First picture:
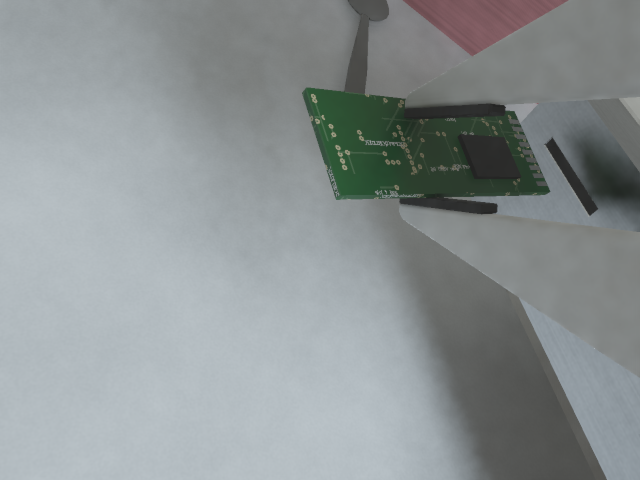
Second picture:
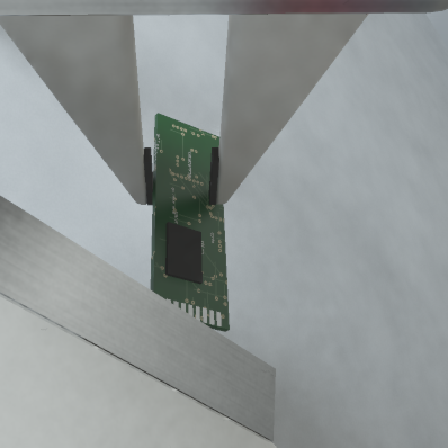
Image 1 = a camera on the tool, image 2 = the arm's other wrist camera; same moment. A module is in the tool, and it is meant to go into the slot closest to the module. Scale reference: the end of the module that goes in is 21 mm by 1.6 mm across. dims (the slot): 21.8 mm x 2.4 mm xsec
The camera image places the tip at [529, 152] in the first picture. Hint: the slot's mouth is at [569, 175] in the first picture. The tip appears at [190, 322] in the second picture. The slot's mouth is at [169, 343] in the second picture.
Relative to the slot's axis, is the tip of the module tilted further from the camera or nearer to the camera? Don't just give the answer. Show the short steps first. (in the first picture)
If it were straight, the module would be seen about 43° from end-on
It's seen about 35° from end-on
Its tail end leans 43 - 35 = 8° nearer to the camera, so its tip points further from the camera
Answer: Further
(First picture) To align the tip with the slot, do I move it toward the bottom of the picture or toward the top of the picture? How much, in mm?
2.9 mm down
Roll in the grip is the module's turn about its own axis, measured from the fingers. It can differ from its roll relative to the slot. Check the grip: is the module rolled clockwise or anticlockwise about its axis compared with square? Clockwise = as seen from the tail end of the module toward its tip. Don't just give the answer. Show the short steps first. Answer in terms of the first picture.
Across its tip, its midline runs from [512, 113] to [548, 193]
Square in the fingers, that would run from [534, 105] to [525, 198]
So it's rolled about 32° anticlockwise
Answer: Anticlockwise
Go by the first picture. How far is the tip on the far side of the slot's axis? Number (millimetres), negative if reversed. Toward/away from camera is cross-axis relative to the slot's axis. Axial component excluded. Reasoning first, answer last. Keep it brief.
The first picture: tip at [529, 152], slot at [569, 175]
The second picture: tip at [190, 322], slot at [169, 343]
Let g be the gap along the axis, d the offset away from the first picture's camera, and s the offset downward in the first picture
s ≈ -2.9 mm
In the first picture it looks 9.5 mm out along the axis: 0.63 g + 0.78 d + 0.01 s = 9.5
In the second picture it looks 5.4 mm out along the axis: 0.89 g - 0.44 d - 0.11 s = 5.4
Solving: g = 8.4 mm, d = 5.4 mm
Answer: 5.4
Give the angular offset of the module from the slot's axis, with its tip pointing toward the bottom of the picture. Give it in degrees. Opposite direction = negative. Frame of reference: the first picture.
-6
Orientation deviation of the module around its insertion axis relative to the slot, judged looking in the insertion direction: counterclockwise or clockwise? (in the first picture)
clockwise
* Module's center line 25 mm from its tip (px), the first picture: [455, 148]
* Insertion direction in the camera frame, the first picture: [0.87, 0.09, 0.48]
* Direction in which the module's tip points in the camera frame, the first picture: [0.82, -0.06, 0.58]
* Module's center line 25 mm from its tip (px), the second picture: [189, 229]
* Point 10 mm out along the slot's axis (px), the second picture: [175, 303]
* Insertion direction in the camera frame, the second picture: [-0.13, 0.74, -0.66]
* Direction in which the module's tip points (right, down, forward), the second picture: [0.00, 0.83, -0.56]
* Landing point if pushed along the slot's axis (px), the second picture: [186, 355]
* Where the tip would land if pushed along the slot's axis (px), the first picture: [554, 158]
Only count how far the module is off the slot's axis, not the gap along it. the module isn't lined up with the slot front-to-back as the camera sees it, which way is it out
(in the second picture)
back, away from the camera
